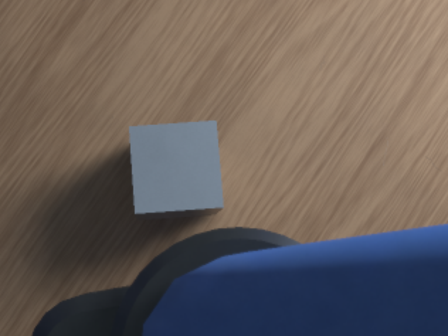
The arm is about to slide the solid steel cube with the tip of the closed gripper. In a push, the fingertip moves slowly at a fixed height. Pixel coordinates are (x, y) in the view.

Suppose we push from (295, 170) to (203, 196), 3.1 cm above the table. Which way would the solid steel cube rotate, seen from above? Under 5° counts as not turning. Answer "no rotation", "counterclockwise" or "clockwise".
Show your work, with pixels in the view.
In the view, it goes mostly left.
The center of mass is at (174, 172).
The push's line passes below the center of mass.
Pushing left, below the center of mass, turns it clockwise.
Answer: clockwise
